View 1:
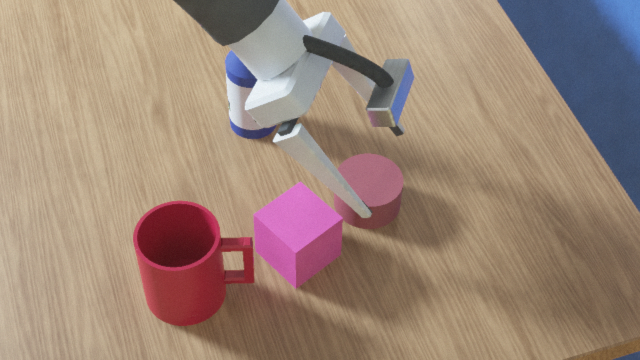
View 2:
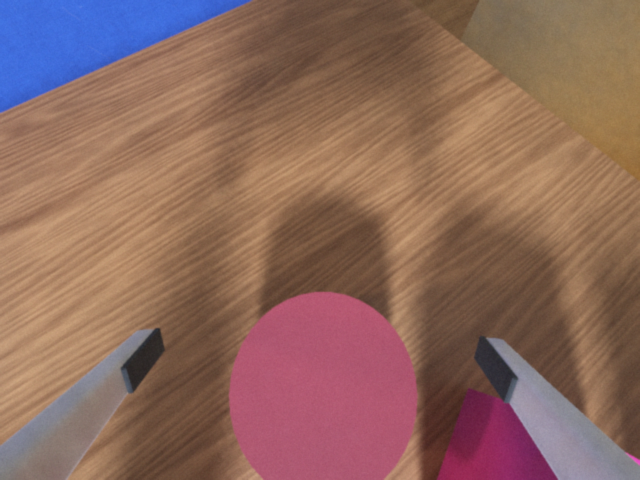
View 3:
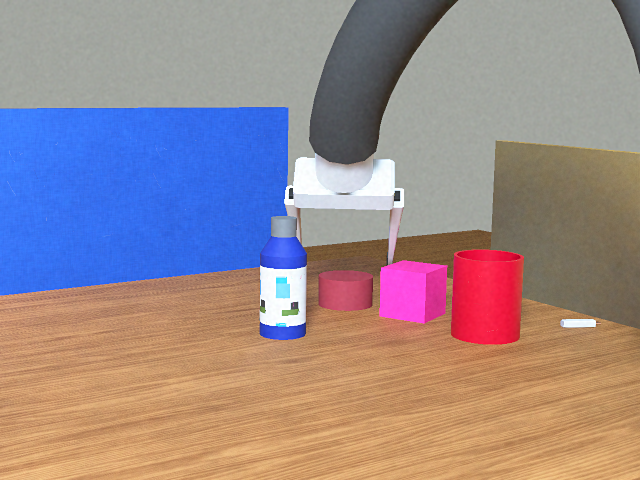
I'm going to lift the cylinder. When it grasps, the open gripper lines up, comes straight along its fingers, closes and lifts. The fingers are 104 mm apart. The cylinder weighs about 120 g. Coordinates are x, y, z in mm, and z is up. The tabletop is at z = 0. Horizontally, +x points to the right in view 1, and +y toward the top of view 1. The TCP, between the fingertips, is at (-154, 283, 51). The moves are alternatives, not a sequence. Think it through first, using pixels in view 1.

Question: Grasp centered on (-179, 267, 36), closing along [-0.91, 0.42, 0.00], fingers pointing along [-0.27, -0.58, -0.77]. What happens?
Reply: Open fingertips: (310, 177) and (408, 213)
Their height above the table: 36 mm
Way in: clear.
The fingers overlap it by 4 mm from their tips.
They meet a corner or a slope.
That's too steep for friction to hold.
Answer: It slips out of the fingers as they lift.

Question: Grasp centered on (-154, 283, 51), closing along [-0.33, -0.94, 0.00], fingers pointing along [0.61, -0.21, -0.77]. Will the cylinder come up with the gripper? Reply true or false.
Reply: Open fingertips: (369, 212) and (400, 135)
Their height above the table: 51 mm
Way in: clear.
Between the pads: nothing. They close 15 mm short of it.
Answer: false

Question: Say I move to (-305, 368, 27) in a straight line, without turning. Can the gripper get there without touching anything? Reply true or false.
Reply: Path of the gripper's tip: (385, 173) to (236, 123)
Height above the table: 51 mm to 27 mm
After 37 mm, a finger hits the cube at (314, 193).
Answer: false

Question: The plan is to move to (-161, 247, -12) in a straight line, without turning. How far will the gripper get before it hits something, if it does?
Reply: Path of the gripper's tip: (385, 173) to (376, 240)
Height above the table: 51 mm to -12 mm
After 16 mm, a finger hits the cube at (337, 213).
Answer: About 16 mm

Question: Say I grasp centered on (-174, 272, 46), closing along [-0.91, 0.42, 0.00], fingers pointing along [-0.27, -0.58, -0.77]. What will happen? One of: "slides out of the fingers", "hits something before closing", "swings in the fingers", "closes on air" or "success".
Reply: Open fingertips: (316, 166) and (415, 202)
Their height above the table: 46 mm
Way in: clear.
Between the pads: nothing. They close 9 mm short of it.
Answer: closes on air
